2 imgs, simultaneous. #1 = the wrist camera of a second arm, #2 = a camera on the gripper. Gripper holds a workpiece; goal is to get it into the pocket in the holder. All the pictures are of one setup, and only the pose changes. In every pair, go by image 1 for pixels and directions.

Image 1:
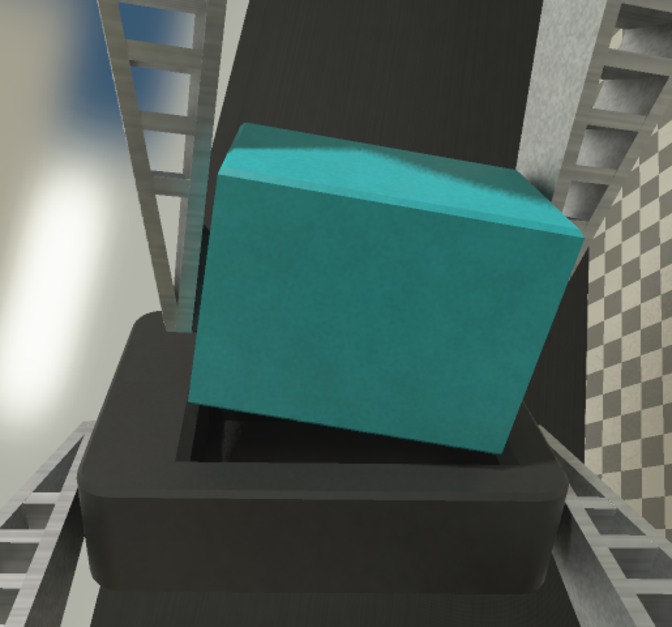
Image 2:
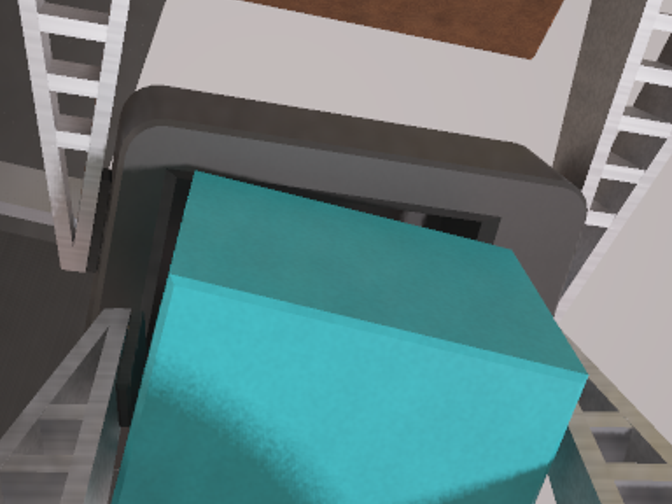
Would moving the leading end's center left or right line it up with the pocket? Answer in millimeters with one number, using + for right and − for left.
0

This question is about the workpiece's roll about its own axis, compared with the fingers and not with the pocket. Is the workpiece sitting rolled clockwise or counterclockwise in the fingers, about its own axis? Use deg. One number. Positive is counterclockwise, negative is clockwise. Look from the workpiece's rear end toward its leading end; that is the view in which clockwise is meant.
-14.0
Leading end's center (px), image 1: (340, 377)
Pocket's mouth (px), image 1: (337, 396)

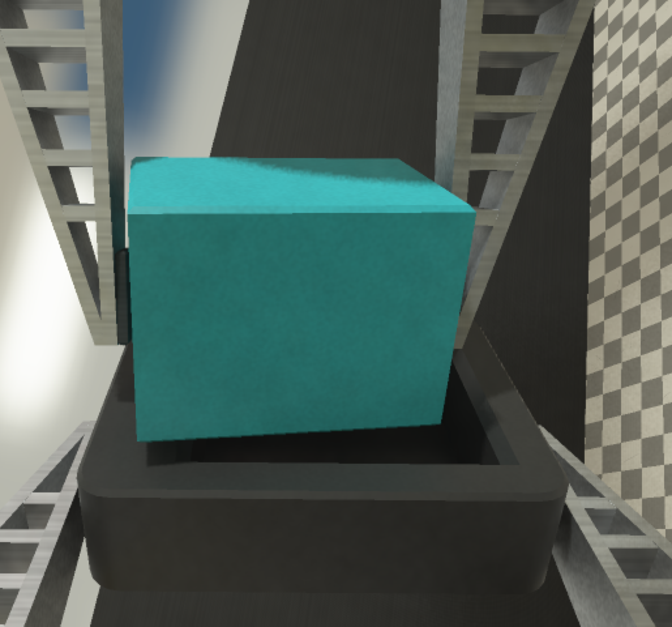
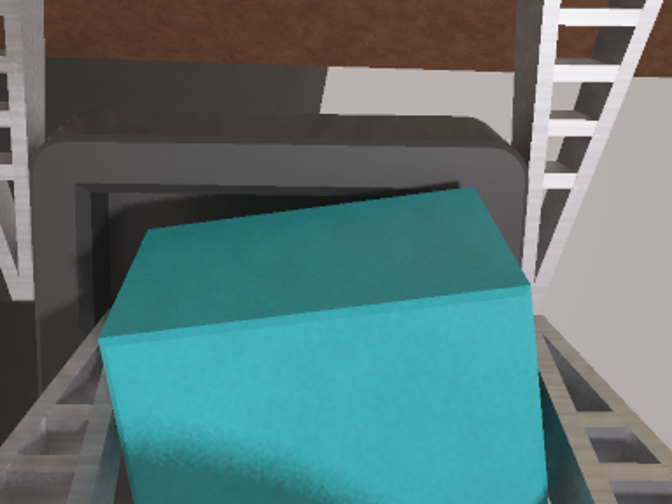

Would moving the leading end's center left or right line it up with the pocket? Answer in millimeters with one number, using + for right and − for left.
11

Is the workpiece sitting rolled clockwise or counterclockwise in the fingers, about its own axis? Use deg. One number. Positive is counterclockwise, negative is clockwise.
9.5
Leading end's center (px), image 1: (276, 384)
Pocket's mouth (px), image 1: (337, 396)

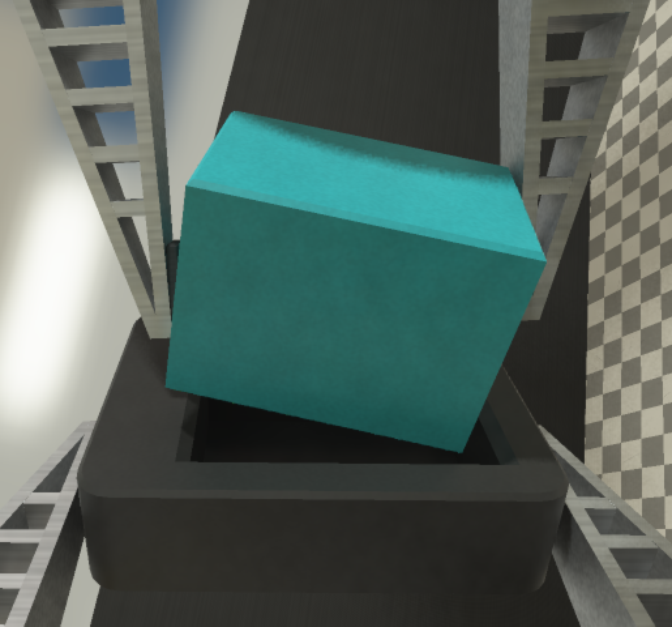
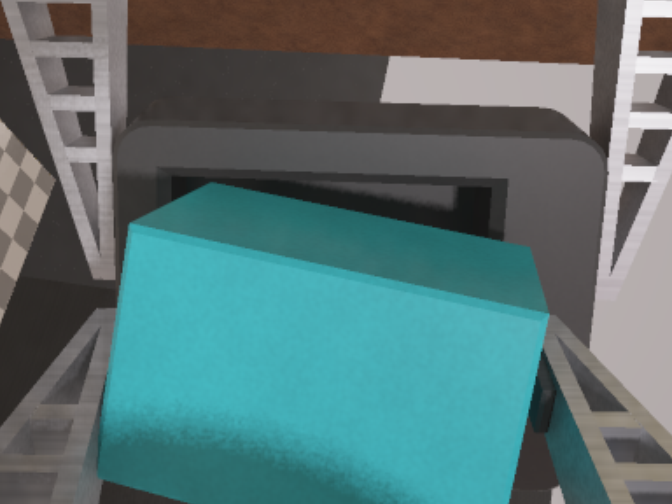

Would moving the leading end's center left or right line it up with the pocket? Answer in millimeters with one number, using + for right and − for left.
3

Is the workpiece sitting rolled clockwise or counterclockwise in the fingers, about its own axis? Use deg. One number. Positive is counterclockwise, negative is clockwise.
-8.7
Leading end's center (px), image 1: (319, 363)
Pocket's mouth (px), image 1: (337, 396)

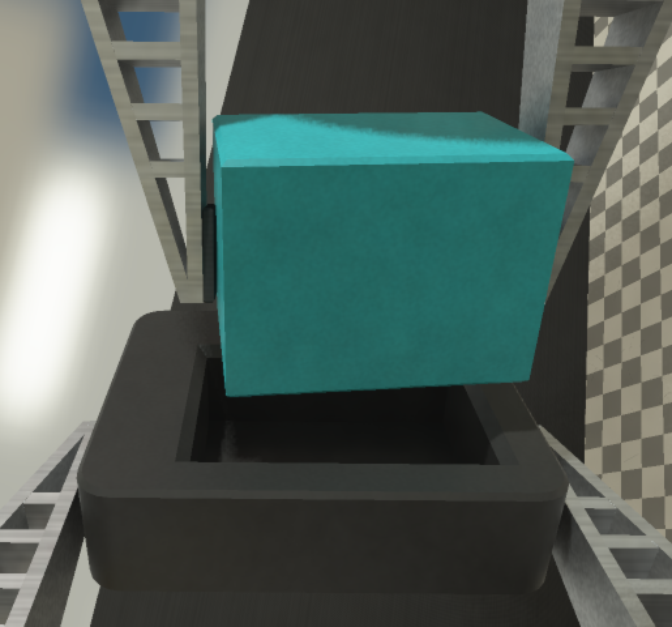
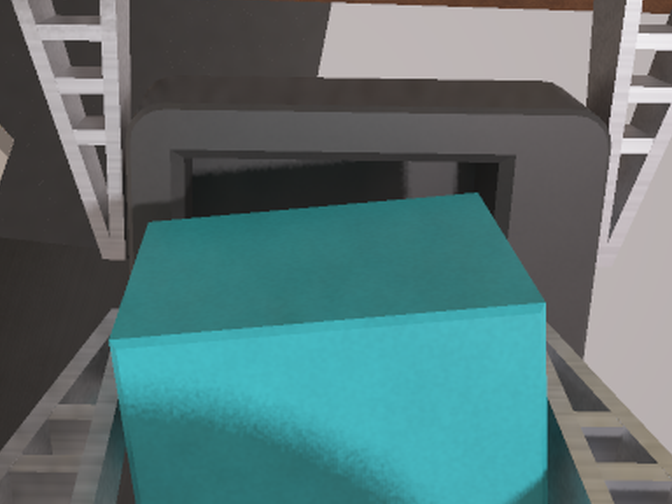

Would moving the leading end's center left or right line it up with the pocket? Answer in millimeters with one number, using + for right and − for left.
-3

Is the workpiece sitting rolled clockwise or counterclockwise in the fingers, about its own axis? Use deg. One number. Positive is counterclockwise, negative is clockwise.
6.4
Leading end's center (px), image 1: (357, 342)
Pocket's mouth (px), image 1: (337, 396)

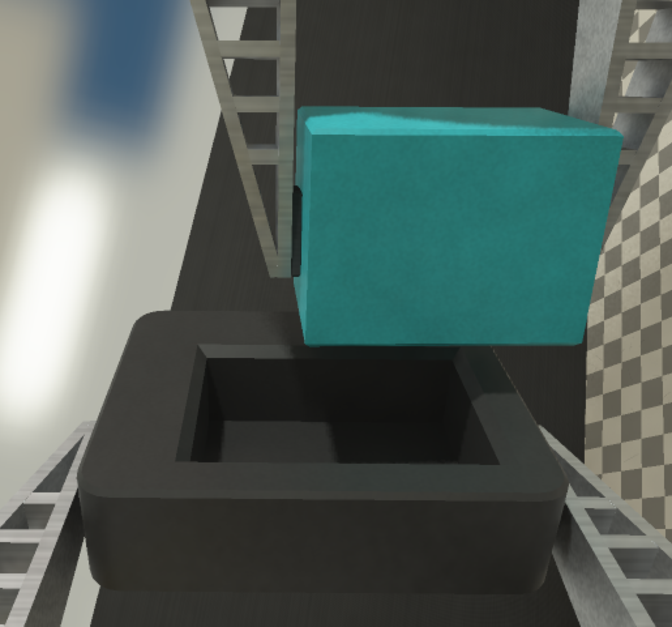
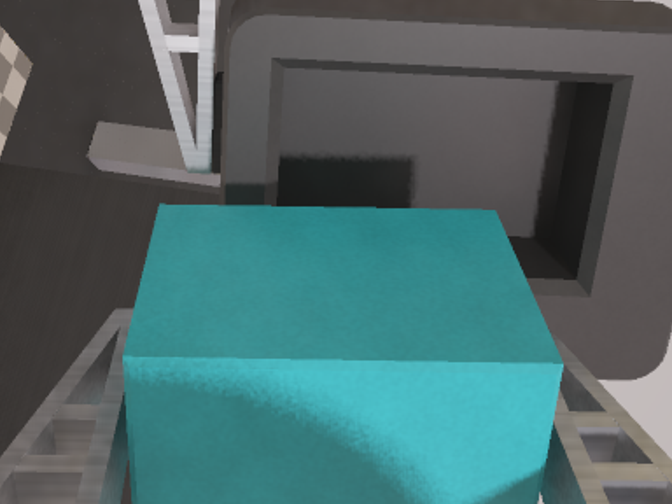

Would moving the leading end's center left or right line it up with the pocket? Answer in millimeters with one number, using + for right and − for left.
-14

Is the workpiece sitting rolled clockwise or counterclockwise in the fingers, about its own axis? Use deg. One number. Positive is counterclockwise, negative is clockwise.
0.0
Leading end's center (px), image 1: (422, 312)
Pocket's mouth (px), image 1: (337, 396)

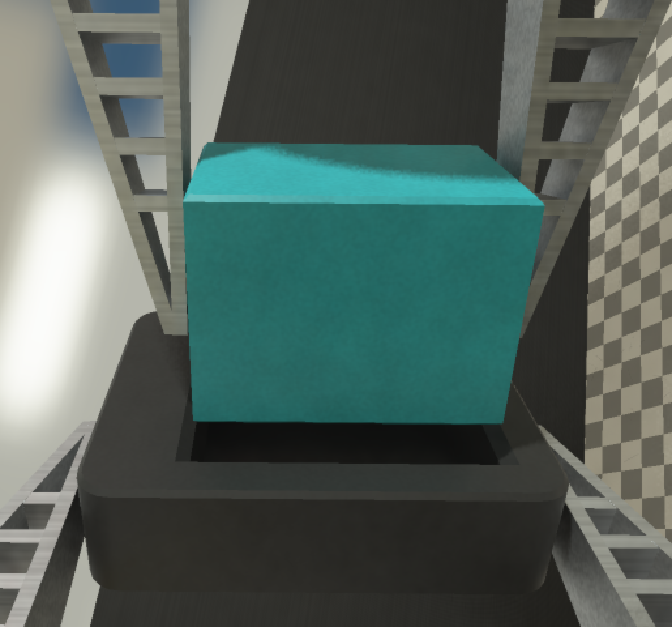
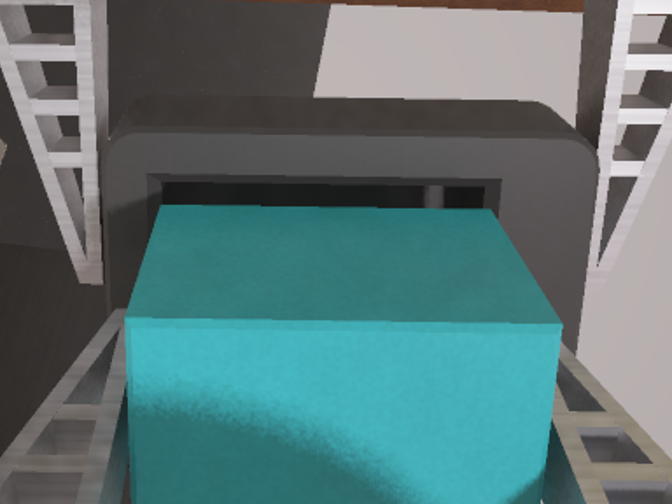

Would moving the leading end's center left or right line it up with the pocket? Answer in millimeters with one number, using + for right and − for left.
0

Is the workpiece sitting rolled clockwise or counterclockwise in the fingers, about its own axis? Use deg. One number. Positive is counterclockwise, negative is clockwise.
0.0
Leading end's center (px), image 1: (338, 372)
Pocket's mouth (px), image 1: (337, 396)
